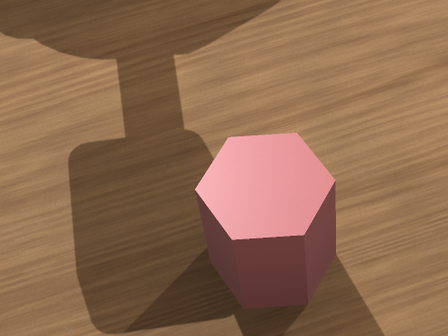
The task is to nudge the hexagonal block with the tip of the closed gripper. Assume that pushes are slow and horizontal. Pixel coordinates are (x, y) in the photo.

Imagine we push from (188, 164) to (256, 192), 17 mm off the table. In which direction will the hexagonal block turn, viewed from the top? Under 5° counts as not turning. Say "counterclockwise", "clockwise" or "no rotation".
clockwise
